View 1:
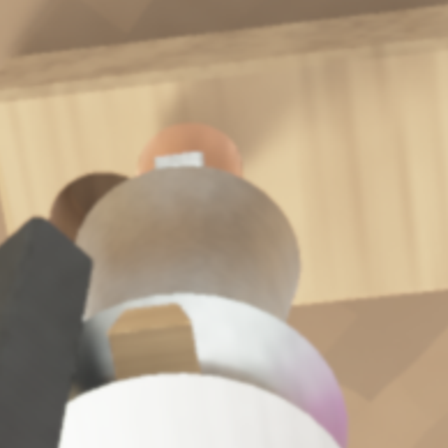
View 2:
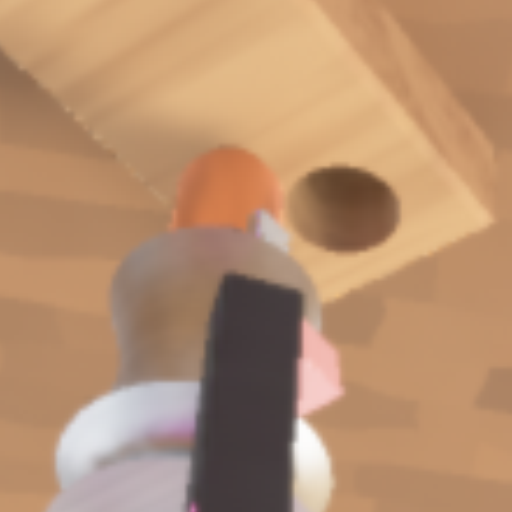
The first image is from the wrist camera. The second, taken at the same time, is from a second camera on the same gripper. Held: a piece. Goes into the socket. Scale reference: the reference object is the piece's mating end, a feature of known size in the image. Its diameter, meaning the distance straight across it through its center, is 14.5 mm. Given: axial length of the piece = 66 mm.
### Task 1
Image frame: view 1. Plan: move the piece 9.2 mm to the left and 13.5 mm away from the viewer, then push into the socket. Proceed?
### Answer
No. Tilt the piece's tail end 4° to the left and 3° toward the viewer, pivoting on its tip. Then make that move, and guide it straight in.
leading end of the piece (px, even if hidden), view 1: [190, 159]
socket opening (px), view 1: [105, 225]
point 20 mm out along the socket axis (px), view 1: [82, 296]
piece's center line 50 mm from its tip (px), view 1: [183, 398]
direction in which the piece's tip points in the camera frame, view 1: [-0.03, -0.31, 0.95]
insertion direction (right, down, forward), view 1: [0.03, -0.24, 0.97]
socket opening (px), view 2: [343, 211]
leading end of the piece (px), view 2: [232, 180]
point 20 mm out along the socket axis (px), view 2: [334, 312]
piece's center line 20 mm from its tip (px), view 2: [220, 273]
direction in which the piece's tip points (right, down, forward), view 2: [-0.02, -0.74, 0.67]
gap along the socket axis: 1.1 mm
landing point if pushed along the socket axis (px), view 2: [233, 174]
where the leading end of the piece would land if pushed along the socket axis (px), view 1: [191, 156]
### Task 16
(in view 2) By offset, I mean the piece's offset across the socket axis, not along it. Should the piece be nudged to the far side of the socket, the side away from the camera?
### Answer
Yes
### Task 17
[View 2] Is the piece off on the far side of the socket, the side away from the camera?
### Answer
No
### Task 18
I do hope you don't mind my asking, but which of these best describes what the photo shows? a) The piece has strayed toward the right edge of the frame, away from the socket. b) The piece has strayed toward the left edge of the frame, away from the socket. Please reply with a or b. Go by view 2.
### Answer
b
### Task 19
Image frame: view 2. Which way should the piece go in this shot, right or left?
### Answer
It should go right.
